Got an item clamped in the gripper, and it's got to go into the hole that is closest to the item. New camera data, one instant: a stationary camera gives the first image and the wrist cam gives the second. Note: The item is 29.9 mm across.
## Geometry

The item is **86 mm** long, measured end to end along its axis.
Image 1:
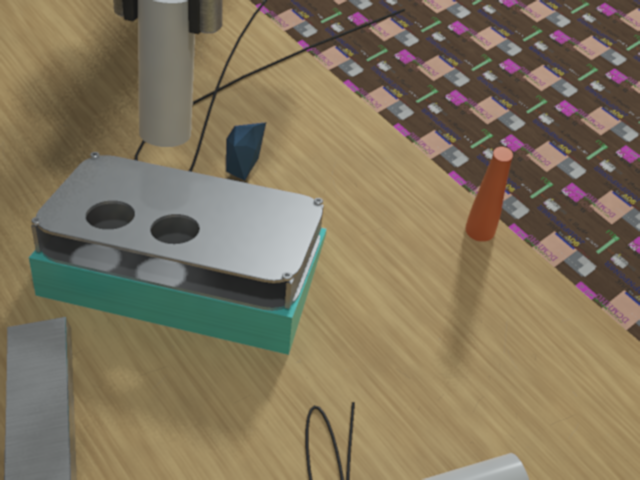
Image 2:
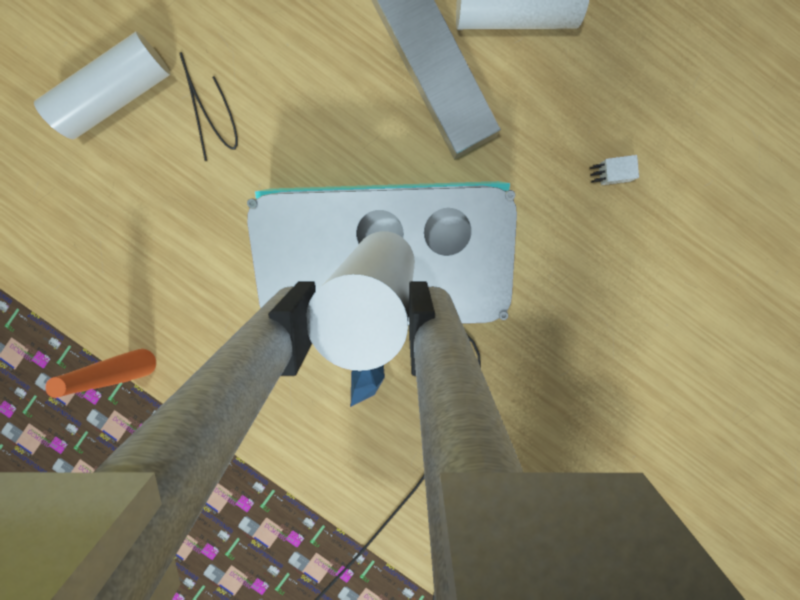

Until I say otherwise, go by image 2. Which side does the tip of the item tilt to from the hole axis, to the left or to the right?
Right

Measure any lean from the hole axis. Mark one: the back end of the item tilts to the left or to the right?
left

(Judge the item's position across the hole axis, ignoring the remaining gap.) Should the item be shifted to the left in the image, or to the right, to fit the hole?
It should be shifted to the left.

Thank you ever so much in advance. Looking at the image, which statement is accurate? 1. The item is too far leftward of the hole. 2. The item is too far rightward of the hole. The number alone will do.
2

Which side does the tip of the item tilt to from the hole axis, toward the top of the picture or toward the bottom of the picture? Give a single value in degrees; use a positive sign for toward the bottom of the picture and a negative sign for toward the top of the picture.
-0.2

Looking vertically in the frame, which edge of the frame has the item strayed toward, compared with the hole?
The bottom edge

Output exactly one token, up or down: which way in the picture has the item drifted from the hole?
down
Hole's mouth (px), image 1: [175, 228]
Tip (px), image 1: [165, 132]
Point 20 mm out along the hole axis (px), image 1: [173, 203]
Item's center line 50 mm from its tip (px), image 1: [166, 54]
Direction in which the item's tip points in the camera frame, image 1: [-0.14, 0.76, 0.63]
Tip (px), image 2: [384, 261]
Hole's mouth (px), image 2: [379, 234]
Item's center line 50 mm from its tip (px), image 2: [371, 290]
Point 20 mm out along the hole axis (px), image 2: [378, 239]
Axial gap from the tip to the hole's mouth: 66.9 mm
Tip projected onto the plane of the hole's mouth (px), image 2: [388, 240]
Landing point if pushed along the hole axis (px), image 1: [169, 223]

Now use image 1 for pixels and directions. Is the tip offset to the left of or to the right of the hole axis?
Left

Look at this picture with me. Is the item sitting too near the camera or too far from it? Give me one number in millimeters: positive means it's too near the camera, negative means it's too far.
-5.7 mm
